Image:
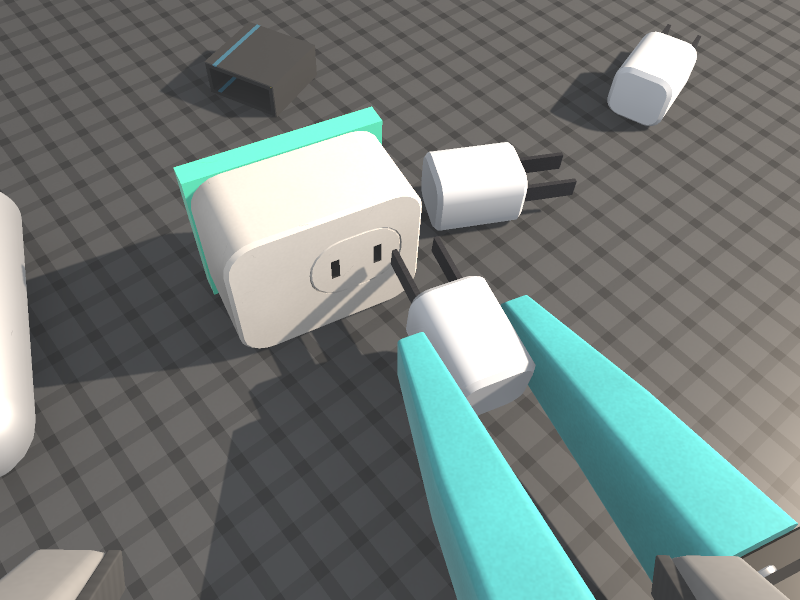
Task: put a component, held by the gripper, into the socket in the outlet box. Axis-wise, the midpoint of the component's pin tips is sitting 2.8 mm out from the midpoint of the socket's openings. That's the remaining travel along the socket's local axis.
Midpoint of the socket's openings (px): (356, 261)
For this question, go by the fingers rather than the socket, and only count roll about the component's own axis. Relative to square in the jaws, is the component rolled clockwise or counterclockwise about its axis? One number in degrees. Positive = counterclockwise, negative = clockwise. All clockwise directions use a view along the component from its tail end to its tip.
-0.3
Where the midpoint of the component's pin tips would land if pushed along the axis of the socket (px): (409, 242)
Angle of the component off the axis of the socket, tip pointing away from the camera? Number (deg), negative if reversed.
-2.1
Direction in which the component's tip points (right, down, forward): [-0.40, -0.79, 0.47]
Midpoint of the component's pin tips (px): (414, 248)
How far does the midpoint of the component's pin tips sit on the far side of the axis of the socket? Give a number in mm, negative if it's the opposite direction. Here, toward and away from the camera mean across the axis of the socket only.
6.1
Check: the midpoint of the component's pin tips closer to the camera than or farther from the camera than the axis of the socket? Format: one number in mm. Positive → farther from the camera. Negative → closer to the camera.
6.1
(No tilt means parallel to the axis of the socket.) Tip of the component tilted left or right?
Right
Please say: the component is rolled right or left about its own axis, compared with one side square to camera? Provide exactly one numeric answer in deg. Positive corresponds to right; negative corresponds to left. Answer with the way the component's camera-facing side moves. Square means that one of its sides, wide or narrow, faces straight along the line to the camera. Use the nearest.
21.4
